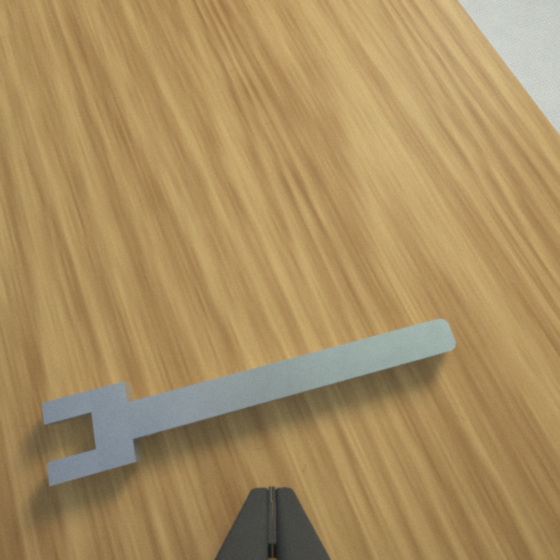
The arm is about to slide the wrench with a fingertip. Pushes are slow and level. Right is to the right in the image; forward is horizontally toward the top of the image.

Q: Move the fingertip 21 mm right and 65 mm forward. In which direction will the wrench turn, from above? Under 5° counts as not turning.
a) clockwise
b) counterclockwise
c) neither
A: b

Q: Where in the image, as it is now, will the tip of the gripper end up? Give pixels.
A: (319, 330)

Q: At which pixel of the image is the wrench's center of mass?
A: (240, 391)

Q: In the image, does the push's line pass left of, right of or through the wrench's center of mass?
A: Right of it
